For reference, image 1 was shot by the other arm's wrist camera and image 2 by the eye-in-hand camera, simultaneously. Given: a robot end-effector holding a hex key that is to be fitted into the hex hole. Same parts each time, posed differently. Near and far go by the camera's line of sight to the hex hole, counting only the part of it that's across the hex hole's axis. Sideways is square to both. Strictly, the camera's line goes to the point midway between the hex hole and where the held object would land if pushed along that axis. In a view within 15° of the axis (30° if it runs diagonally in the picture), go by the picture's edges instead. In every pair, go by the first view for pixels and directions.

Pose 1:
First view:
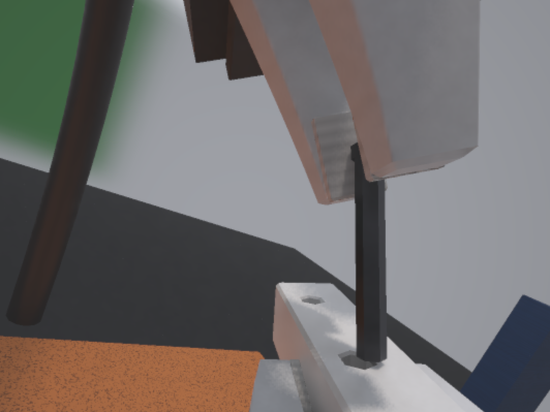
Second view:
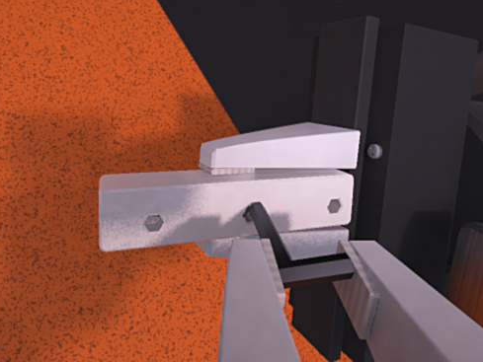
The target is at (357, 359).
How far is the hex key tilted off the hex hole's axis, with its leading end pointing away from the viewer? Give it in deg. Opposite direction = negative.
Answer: -12.7
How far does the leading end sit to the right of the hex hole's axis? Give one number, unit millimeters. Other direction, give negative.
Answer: 2.2
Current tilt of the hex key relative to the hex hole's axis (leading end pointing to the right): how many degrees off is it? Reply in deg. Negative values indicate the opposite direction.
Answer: 6.6
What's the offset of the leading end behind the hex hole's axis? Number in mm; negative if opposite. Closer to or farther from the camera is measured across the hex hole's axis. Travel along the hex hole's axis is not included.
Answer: -0.1

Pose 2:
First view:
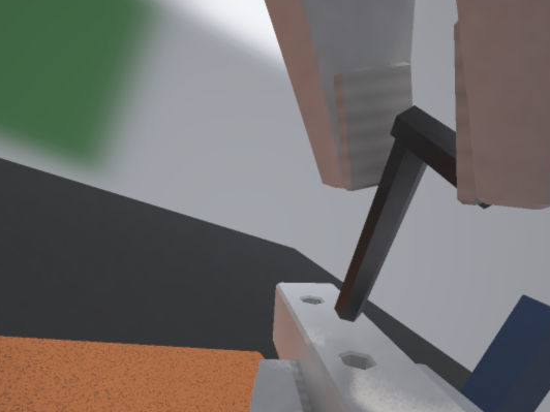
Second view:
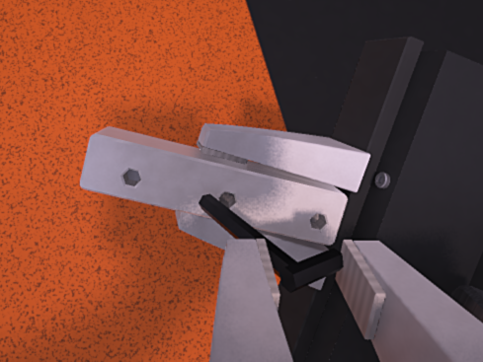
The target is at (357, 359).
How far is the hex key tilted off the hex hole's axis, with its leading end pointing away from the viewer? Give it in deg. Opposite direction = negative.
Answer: 29.0
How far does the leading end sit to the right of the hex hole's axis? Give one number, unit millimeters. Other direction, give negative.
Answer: -2.4
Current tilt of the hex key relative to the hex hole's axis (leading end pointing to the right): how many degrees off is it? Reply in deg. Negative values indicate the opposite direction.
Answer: -10.8
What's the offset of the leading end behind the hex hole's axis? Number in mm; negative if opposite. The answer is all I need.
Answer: 6.4

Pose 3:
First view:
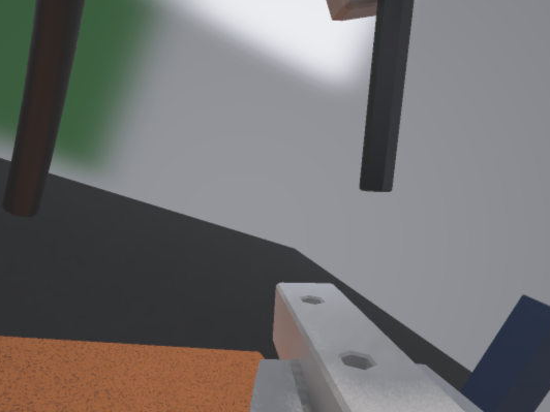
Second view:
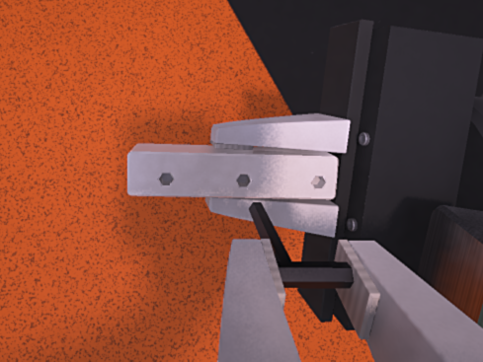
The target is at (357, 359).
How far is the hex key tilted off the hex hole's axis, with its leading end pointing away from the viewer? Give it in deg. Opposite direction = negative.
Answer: 0.0
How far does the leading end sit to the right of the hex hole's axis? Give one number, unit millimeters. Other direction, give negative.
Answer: 0.0
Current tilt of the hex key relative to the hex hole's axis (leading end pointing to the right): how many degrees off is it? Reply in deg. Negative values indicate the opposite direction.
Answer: 0.0
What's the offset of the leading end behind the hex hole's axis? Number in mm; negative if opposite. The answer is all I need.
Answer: 0.0

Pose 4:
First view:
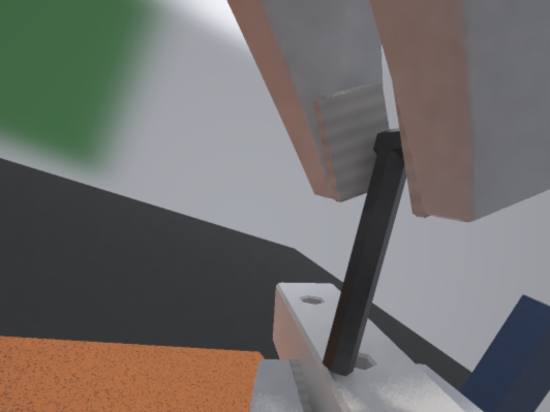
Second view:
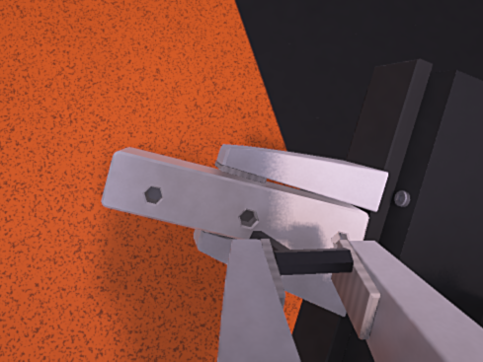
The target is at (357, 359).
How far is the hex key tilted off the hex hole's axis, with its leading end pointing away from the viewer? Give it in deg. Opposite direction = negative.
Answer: -6.8
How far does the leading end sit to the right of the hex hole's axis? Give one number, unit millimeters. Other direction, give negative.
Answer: -2.8
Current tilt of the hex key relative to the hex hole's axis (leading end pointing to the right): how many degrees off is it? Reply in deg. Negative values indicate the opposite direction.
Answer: -8.6
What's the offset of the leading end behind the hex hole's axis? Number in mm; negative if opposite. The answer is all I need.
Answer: -5.3

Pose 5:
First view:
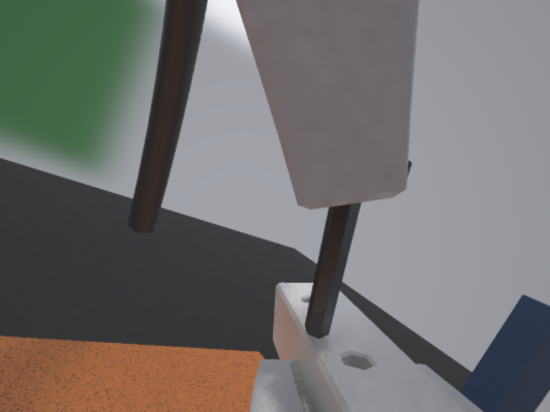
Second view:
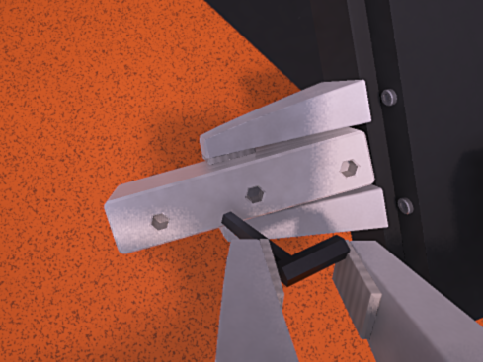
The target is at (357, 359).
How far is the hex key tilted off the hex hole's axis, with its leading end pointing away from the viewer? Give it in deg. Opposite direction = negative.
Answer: 15.0
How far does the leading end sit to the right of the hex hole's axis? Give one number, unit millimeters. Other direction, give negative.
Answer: -7.3
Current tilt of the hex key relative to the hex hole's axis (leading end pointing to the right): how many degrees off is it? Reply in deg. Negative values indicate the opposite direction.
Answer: -7.0
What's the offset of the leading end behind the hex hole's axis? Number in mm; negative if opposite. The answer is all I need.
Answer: 7.0

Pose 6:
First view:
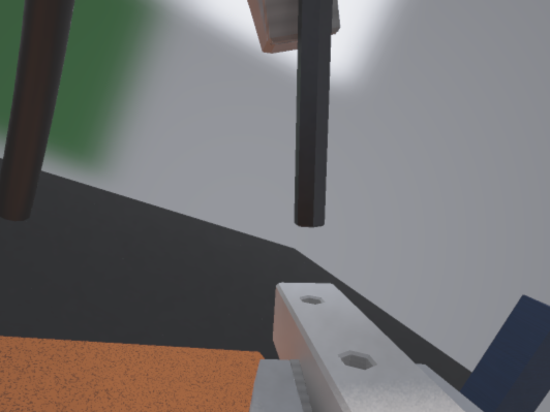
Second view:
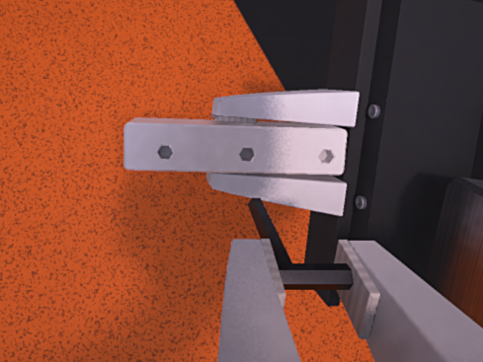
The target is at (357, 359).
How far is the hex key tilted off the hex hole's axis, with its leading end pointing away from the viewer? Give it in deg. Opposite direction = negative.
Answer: 1.6
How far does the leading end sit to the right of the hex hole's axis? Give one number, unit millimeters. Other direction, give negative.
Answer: -9.1
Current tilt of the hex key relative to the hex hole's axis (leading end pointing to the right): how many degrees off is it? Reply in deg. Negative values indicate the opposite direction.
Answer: 2.6
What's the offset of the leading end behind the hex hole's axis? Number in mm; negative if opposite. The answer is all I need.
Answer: -3.0
